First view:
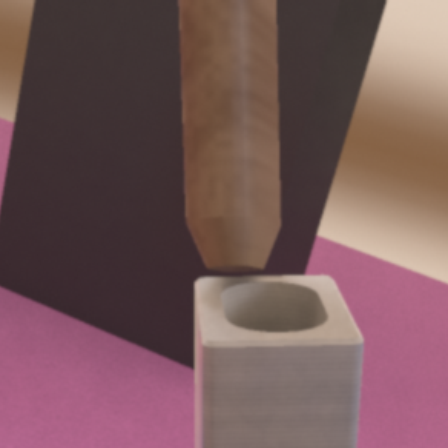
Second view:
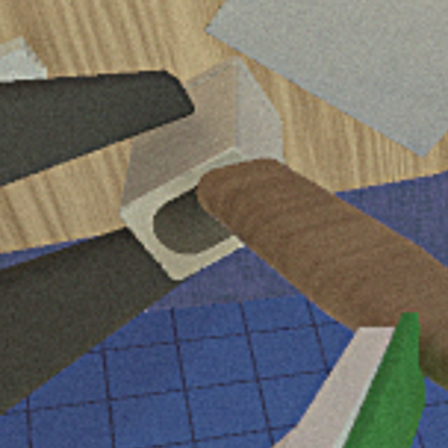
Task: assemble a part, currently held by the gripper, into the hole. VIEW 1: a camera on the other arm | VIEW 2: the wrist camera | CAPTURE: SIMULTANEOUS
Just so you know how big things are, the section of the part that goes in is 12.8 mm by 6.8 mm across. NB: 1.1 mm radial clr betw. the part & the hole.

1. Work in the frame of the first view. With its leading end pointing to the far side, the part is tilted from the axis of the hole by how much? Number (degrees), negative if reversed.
-20
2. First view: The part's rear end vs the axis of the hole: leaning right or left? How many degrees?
2 degrees left
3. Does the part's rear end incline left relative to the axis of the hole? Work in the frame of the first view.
yes
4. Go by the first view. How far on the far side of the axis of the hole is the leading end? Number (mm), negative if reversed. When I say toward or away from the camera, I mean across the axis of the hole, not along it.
6.8
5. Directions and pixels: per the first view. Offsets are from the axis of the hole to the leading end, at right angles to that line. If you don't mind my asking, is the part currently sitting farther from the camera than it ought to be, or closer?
farther
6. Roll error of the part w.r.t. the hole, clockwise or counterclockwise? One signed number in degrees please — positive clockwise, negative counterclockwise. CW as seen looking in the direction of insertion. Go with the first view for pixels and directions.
23
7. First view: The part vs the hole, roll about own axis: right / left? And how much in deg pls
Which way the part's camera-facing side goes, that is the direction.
23 degrees left
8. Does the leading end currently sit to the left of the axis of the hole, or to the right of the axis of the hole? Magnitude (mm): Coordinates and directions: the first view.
3.5 mm left
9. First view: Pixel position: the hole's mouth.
[273, 305]
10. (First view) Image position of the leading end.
[235, 268]
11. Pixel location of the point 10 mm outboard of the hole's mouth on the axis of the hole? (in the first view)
[276, 189]
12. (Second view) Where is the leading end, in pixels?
[236, 180]
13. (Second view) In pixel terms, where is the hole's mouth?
[205, 216]
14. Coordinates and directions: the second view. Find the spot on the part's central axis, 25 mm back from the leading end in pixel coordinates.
[294, 222]
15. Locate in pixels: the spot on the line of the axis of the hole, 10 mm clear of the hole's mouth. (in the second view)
[203, 248]
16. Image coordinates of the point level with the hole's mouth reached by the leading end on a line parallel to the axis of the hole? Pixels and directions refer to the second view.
[236, 176]
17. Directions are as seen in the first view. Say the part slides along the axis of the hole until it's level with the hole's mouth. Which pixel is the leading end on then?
[235, 283]
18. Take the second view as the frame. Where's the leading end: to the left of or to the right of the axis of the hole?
right
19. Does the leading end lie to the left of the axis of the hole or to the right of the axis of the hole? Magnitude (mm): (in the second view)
3.9 mm right
